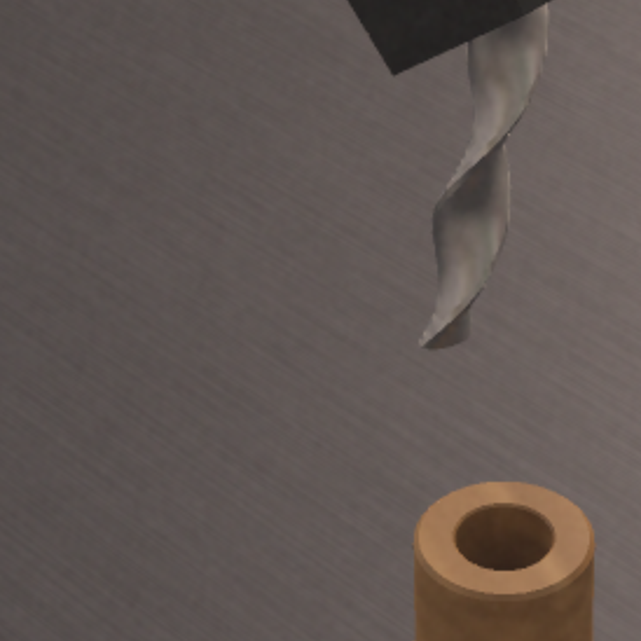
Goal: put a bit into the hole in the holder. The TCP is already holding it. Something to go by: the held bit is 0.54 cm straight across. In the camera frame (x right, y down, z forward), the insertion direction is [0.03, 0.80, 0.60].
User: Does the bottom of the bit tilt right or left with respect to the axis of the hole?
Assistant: Left
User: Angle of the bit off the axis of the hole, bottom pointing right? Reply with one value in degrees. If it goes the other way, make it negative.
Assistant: -10.8
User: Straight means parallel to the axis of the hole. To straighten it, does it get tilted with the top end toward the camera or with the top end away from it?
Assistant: Top toward
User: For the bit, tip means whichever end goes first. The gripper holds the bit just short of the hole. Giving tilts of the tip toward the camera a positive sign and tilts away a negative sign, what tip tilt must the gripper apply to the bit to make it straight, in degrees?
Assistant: -7.3°
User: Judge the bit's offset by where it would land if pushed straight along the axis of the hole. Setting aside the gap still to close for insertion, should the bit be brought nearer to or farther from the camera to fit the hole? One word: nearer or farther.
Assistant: farther
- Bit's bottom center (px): x=446, y=336
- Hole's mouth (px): x=504, y=536
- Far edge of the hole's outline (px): x=503, y=504
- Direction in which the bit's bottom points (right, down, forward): [-0.16, 0.85, 0.49]
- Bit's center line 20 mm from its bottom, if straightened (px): x=443, y=105
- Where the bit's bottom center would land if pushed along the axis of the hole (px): x=448, y=554
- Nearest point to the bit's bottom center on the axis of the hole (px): x=504, y=319
